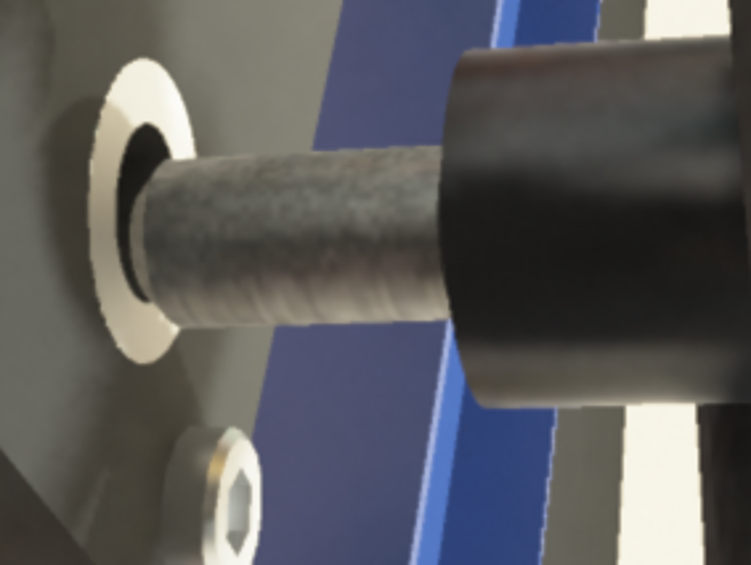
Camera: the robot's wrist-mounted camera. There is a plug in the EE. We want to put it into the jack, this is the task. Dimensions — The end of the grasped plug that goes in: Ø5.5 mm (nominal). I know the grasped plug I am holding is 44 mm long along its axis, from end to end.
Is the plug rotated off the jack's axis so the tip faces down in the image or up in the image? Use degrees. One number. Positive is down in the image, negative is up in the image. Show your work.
Tip at (156, 245)
10 mm back along its center line: (452, 232)
If it were straight, that would be at (457, 258)
The difference has a component of 25.3 px up in the image
At about 31.45 px/mm, that's 25.3 / 31.45 = 0.8 mm
Its back end leans asin(0.8 / 10) = 5° that way, so its tip points down in the image
Final answer: 5

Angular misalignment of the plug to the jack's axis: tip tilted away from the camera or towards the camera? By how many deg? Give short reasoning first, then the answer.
If it were straight, the plug would be seen about 70° from end-on
It's seen about 66° from end-on
Its back end leans 70 - 66 = 4° towards the camera, so its tip points away from the camera
Final answer: 4 deg away

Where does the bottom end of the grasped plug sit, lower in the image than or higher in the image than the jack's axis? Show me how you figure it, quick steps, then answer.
Tip at (156, 245), jack at (147, 213)
Gap along the axis ≈ 1.3 mm
Pushed straight in, it lands at (119, 243)
Its miss has a component of 31.3 px down in the image
Scale that way ≈ 29.88 px/mm
Offset = 31.3 / 29.88 = 1.0 mm
Final answer: Lower

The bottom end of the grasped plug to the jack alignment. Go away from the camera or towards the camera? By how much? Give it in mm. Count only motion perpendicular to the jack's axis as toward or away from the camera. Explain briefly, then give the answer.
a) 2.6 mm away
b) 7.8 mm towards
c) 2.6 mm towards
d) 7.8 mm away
Tip at (156, 245), jack at (147, 213)
Gap along the axis ≈ 1.3 mm
Pushed straight in, it lands at (119, 243)
Its miss has a component of 28.5 px towards the camera
Scale that way ≈ 11.04 px/mm
Offset = 28.5 / 11.04 = 2.6 mm
Final answer: a
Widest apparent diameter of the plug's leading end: 118 px
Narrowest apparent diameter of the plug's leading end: 50 px
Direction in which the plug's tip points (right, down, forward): [-0.99, 0.02, 0.16]
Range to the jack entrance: 5.4 cm
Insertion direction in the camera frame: [-1.00, -0.05, 0.08]
